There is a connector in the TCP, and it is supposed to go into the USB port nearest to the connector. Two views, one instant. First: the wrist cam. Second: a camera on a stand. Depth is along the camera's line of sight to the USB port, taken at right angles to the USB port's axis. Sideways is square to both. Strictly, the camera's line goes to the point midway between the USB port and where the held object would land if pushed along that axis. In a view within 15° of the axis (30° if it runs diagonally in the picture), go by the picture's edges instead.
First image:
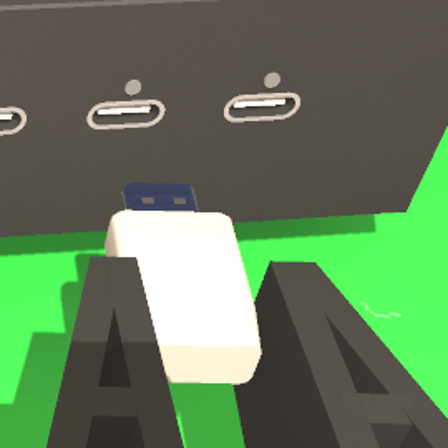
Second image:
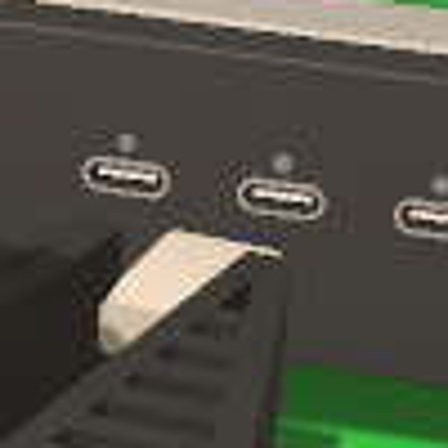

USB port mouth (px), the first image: (125, 114)
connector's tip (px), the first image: (157, 190)
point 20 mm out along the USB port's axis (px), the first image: (170, 220)
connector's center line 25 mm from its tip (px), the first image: (192, 348)
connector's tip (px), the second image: (247, 242)
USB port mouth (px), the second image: (281, 198)
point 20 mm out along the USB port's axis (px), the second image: (243, 266)
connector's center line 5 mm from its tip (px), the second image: (231, 258)
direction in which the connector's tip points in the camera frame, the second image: [0.35, -0.43, 0.83]
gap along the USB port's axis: 15.7 mm
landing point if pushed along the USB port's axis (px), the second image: (276, 189)
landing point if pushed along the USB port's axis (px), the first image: (123, 108)
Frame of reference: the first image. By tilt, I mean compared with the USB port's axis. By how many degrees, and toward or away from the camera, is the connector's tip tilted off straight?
4 degrees, away from the camera.
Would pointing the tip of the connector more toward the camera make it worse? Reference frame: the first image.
No
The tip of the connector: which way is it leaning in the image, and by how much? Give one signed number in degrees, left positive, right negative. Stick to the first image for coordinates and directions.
-7°
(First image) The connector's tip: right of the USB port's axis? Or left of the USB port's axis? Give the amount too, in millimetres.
0.0 mm
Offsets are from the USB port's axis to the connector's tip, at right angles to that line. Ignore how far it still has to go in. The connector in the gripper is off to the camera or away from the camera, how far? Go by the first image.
To the camera, 1.1 mm.
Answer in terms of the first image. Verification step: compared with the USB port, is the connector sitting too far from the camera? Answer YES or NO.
NO
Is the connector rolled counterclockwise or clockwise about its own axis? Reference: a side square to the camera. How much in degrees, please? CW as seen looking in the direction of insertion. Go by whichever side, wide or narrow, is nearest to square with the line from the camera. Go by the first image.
clockwise, 21 degrees
